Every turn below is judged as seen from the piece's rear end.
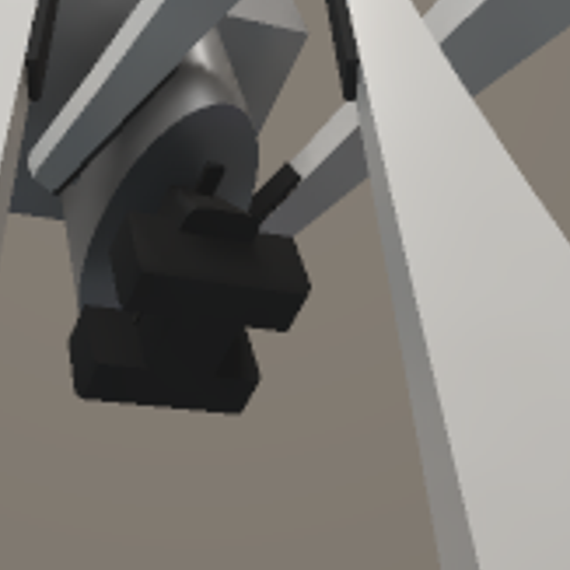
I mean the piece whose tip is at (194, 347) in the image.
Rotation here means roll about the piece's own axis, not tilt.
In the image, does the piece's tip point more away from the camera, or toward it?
Toward

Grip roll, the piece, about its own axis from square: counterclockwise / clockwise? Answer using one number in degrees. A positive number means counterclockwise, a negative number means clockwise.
-28
